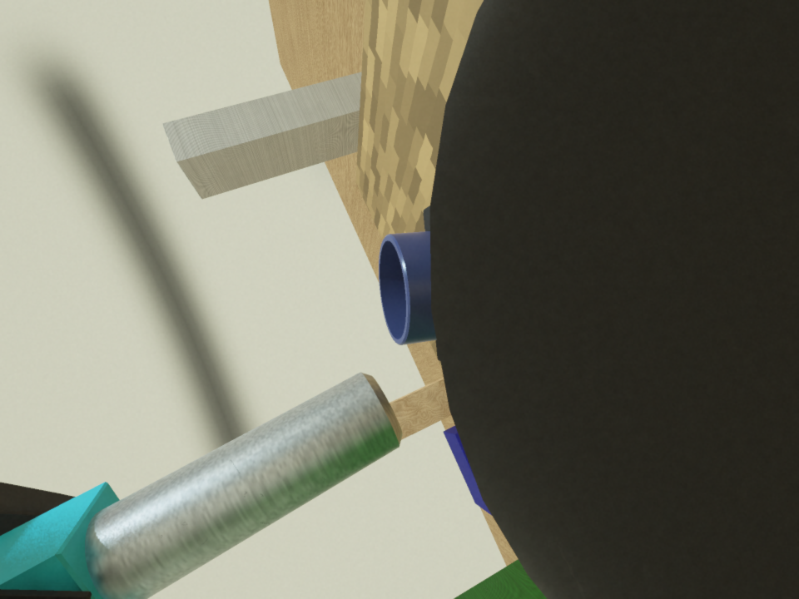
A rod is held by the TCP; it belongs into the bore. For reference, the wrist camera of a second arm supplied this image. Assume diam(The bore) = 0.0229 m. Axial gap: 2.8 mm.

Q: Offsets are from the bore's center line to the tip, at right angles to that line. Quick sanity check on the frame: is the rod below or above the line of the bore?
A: Below

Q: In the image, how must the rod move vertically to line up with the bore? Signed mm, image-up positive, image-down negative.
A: +26.8 mm

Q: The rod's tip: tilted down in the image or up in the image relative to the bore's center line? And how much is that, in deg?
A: up, 19°

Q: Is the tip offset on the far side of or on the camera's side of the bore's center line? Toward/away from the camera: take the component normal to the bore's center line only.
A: far side

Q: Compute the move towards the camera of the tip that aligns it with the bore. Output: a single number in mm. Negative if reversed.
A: 10.8

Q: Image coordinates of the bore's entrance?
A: [391, 290]

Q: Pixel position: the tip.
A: [386, 404]

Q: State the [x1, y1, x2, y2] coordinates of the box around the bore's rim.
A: [379, 240, 406, 339]

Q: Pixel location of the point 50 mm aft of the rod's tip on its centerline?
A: [184, 519]

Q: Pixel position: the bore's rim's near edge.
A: [404, 280]

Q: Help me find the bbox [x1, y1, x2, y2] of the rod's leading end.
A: [370, 375, 402, 435]

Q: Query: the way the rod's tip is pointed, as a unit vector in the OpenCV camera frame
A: [0.87, -0.43, 0.25]

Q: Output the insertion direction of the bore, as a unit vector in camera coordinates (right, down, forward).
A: [0.96, -0.11, 0.26]

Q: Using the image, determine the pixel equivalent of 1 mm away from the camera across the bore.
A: 1.2

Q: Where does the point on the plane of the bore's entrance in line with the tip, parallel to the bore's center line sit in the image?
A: [397, 402]

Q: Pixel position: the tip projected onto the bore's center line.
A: [379, 291]
